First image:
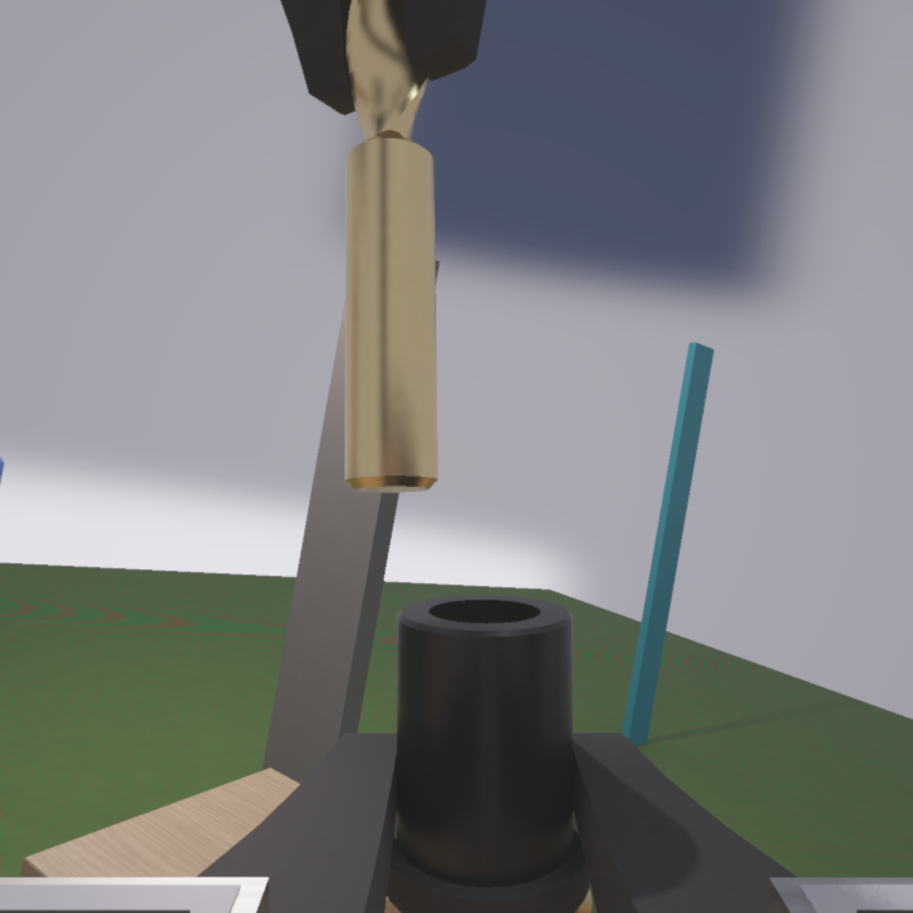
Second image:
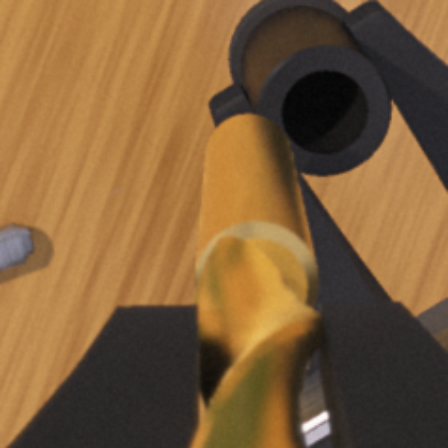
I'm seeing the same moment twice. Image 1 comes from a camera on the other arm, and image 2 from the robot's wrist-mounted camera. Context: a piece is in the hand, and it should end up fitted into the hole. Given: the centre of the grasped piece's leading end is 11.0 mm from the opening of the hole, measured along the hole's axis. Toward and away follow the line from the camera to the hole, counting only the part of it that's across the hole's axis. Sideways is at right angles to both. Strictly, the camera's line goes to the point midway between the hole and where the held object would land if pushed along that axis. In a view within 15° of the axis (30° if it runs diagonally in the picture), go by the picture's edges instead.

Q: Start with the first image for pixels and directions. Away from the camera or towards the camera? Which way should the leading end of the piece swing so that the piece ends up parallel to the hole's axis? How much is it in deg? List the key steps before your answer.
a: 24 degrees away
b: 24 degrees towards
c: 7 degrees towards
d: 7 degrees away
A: If it were straight, the piece would be seen about 88° from end-on
It's seen about 95° from end-on
Its tail end leans 95 - 88 = 7° away from the camera, so its leading end points towards the camera
Answer: d
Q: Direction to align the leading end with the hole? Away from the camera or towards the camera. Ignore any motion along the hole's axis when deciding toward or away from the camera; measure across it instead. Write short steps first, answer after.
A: The first image: leading end at (391, 489), hole at (484, 610)
The second image: leading end at (248, 154), hole at (325, 112)
Let g be the gap along the axis, d the offset away from the first image's camera, and s the offset to the right in the first image
s ≈ -8.9 mm
In the first image it looks 11.6 mm out along the axis: 0.98 g + 0.21 d + 0.01 s = 11.6
In the second image it looks 0.3 mm out along the axis: 0.36 g - 0.93 d - 0.11 s = 0.3
Solving: g = 10.9 mm, d = 4.9 mm
Answer: towards
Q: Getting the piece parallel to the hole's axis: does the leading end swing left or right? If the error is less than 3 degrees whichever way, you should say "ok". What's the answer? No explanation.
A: ok
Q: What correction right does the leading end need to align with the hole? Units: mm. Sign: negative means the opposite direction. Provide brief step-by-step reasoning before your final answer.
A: Leading end at (391, 489), hole at (484, 610)
Gap along the axis ≈ 11.0 mm
Pushed straight in, it lands at (391, 600)
Its miss has a component of 92.6 px left
Scale that way ≈ 10.44 px/mm
Offset = 92.6 / 10.44 = 8.9 mm
Answer: +8.9
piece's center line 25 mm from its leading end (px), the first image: (390, 249)
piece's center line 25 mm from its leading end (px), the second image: (253, 237)
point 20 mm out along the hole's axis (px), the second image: (359, 178)
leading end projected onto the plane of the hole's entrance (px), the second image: (239, 120)
